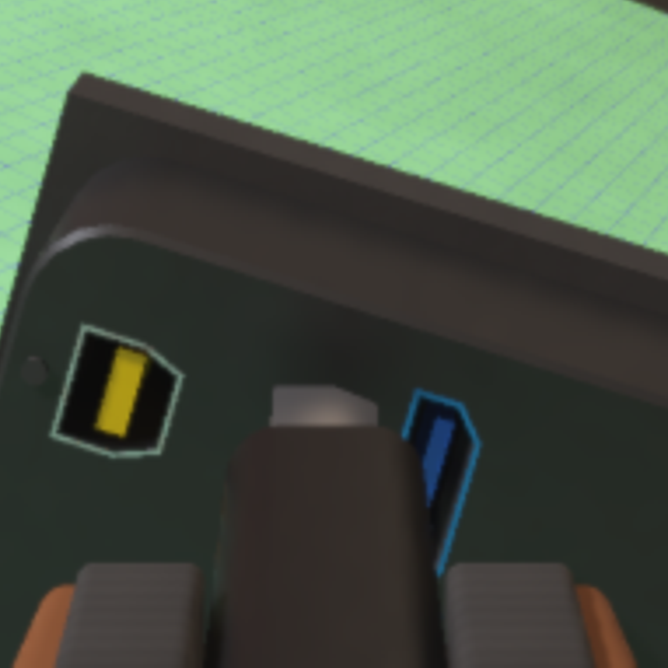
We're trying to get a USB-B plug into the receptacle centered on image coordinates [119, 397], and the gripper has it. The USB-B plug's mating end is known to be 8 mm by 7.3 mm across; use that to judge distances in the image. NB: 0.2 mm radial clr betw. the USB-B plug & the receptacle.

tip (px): (325, 441)
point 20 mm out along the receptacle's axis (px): (55, 553)
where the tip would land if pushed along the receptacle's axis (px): (330, 406)
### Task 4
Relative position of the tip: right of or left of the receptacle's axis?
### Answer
right
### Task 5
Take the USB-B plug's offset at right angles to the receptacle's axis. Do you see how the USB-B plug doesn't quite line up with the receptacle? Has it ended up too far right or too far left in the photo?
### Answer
It's ended up too far right.
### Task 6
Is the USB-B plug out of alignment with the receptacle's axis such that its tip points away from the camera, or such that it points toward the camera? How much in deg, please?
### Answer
2.9° away
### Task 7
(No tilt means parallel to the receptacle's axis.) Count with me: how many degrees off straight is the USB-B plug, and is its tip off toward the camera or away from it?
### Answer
2.9 degrees, away from the camera.
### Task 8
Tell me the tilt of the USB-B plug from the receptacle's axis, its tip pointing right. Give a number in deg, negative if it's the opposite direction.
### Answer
-3.9
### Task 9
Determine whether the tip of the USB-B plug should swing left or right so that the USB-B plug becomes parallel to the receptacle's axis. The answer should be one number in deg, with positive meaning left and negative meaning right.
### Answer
-3.9
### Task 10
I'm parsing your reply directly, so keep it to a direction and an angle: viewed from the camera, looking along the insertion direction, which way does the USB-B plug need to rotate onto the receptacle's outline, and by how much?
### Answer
clockwise 16.1°
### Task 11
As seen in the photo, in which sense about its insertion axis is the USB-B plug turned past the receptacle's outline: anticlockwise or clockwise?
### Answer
anticlockwise
